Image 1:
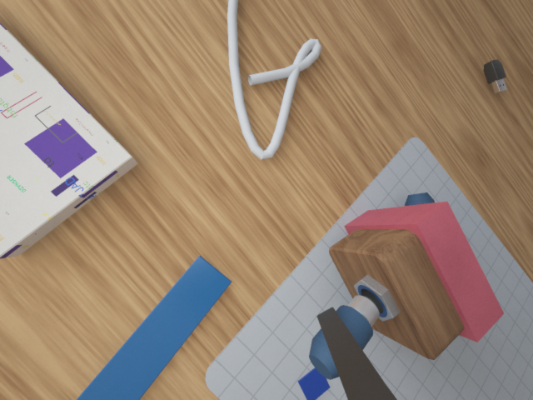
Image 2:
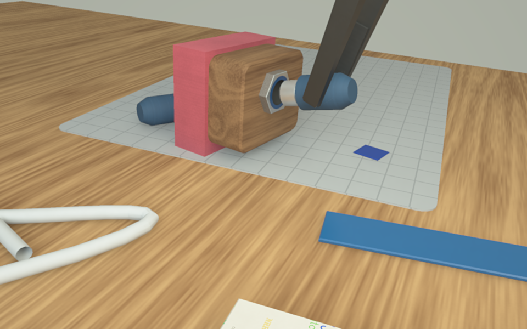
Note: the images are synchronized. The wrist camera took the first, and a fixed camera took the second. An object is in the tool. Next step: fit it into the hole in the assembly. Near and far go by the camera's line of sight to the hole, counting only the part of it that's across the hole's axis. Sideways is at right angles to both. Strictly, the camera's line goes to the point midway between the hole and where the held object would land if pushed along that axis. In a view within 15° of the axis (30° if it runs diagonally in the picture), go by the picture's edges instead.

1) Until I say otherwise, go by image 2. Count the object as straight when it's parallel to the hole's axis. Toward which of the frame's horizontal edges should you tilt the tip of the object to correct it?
Toward the top edge
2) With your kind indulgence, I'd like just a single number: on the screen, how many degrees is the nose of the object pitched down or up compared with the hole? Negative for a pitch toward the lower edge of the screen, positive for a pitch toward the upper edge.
-14°
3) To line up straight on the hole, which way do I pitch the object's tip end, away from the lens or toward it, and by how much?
Toward the lens, 2°
